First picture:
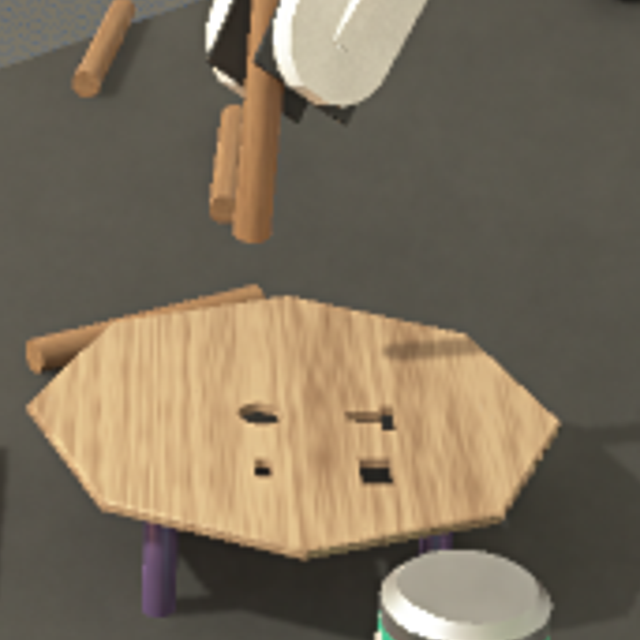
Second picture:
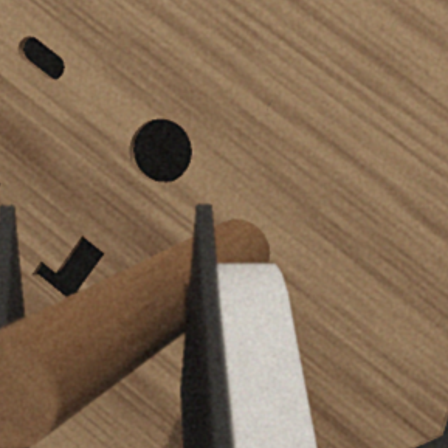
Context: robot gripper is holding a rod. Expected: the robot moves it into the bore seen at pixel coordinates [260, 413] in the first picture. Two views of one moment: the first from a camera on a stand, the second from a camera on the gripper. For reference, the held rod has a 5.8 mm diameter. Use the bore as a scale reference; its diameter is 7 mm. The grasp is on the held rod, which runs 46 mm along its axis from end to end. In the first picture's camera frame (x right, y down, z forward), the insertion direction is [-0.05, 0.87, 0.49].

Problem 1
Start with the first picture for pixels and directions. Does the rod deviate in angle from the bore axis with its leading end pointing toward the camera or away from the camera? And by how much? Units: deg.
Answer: 2 degrees away

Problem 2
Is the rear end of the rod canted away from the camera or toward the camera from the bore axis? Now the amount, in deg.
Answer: 2 degrees toward

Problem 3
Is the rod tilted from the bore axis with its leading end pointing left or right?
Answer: Left

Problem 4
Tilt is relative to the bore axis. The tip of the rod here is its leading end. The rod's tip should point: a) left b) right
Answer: b

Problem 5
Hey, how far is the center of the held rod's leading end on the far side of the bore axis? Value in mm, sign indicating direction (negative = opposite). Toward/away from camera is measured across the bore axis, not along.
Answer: 14.6

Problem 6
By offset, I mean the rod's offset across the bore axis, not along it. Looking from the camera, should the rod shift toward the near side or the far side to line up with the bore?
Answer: Near side

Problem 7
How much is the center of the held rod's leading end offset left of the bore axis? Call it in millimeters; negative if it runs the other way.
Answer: 2.9

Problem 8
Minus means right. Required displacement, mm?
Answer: -2.9 mm

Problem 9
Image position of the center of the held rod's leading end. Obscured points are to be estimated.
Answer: (251, 234)

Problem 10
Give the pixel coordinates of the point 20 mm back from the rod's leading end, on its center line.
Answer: (262, 115)

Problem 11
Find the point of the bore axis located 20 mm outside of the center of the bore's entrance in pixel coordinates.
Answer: (267, 296)

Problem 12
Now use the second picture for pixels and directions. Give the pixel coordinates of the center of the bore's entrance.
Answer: (160, 151)

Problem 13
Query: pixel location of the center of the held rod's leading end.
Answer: (237, 252)

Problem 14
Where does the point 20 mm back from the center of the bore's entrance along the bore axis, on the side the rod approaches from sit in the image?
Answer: (103, 166)

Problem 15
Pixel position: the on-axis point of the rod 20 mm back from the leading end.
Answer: (166, 295)

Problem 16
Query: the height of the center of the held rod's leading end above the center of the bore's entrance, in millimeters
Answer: 23.4

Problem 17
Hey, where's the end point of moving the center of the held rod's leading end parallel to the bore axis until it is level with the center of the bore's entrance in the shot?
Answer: (280, 218)

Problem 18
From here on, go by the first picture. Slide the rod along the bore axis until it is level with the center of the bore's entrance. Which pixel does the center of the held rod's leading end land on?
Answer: (244, 369)

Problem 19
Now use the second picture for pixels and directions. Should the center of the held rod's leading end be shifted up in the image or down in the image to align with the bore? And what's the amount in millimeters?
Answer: 6.8 mm up

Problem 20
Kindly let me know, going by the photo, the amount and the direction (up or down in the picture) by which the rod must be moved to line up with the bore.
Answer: Up, 6.8 mm
